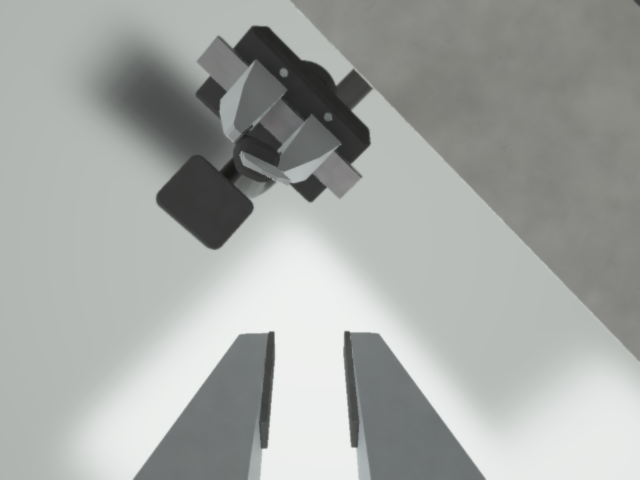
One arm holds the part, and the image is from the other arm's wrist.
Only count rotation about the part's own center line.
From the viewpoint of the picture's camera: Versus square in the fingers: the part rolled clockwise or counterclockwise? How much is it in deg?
Counterclockwise, 18°
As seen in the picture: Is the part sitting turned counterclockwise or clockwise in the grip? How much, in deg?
Counterclockwise, 18°
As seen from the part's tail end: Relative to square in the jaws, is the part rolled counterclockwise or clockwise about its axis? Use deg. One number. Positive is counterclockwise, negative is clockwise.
-18
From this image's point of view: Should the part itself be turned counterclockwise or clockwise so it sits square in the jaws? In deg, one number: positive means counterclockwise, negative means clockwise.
-18
